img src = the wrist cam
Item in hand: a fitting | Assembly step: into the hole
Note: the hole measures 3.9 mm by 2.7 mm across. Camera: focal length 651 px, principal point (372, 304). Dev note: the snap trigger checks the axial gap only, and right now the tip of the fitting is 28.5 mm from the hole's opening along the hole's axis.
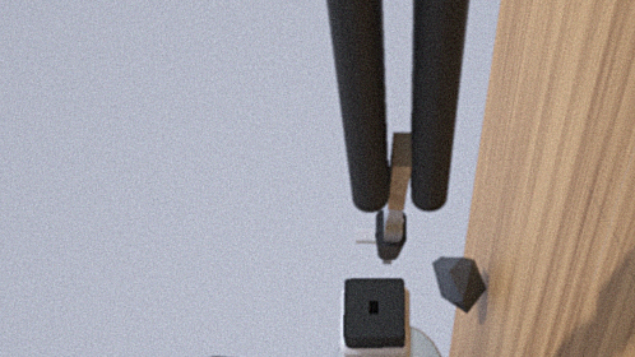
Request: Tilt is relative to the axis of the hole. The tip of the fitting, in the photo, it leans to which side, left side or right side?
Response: left

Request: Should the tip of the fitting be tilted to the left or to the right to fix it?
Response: The tip should be tilted to the right.

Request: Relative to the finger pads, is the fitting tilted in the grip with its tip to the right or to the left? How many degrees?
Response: 4.1 degrees left

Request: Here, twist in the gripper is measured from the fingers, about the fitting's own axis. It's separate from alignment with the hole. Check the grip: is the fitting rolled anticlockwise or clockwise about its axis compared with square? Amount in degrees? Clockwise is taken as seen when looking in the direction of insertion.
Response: 0.2 degrees clockwise

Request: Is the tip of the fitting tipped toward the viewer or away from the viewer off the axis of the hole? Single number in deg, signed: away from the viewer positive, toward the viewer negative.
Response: 7.2

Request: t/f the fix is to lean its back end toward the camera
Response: false

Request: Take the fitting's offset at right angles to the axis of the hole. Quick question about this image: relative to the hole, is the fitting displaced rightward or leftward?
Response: It's displaced rightward.

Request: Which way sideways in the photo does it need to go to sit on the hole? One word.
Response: left

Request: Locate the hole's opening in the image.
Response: (374, 307)

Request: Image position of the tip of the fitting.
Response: (386, 257)

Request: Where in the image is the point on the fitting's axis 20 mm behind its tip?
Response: (391, 223)

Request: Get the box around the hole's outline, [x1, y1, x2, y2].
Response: [369, 300, 379, 313]

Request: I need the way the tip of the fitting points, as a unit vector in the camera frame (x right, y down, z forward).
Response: [-0.03, 0.28, 0.96]

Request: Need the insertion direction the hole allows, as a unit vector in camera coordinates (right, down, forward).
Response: [0.04, 0.40, 0.92]

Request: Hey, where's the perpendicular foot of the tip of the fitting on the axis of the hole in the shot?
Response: (369, 259)

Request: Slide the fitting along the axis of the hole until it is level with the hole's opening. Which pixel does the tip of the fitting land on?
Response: (389, 306)
